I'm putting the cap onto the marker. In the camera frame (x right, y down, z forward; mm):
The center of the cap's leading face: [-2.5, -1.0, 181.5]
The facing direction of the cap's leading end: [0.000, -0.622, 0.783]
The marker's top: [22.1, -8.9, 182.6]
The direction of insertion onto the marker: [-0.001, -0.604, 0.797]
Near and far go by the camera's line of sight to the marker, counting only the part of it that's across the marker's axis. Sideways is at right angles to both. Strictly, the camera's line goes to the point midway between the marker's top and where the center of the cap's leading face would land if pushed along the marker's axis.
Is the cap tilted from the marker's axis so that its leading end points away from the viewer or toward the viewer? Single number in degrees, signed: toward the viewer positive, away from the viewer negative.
1.3

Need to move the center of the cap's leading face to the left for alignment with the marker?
no

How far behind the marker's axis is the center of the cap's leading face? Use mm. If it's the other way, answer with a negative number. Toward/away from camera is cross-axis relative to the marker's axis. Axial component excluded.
3.4
